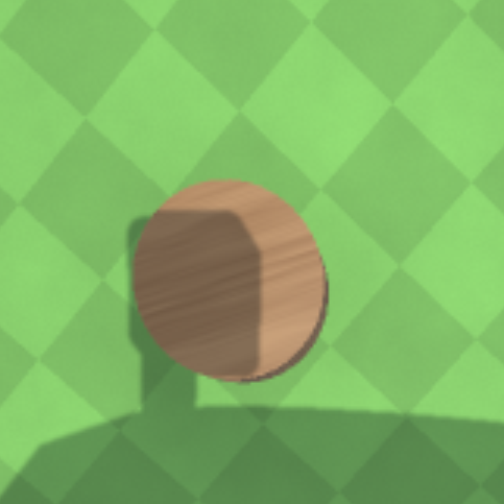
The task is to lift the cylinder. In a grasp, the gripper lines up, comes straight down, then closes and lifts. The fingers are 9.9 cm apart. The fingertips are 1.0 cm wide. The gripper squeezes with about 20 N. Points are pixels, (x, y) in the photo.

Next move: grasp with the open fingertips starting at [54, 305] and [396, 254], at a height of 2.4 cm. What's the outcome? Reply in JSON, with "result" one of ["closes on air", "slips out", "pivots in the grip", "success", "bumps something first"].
{"result": "closes on air"}
